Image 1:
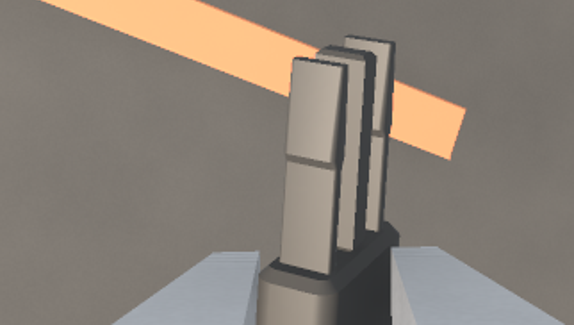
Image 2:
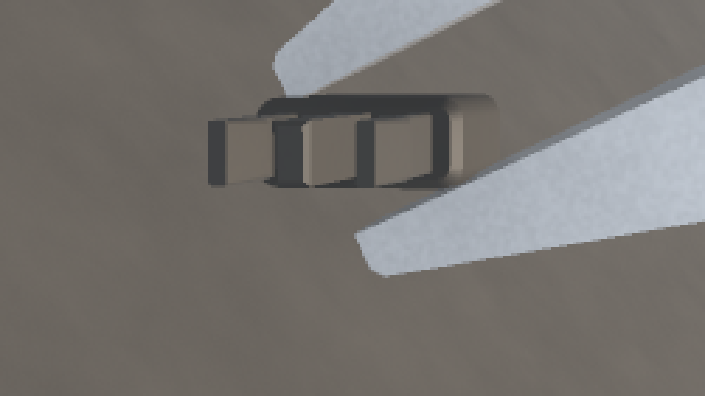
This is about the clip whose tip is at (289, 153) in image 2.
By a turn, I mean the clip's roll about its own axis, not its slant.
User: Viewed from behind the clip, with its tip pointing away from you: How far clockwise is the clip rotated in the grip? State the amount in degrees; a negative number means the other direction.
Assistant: -25
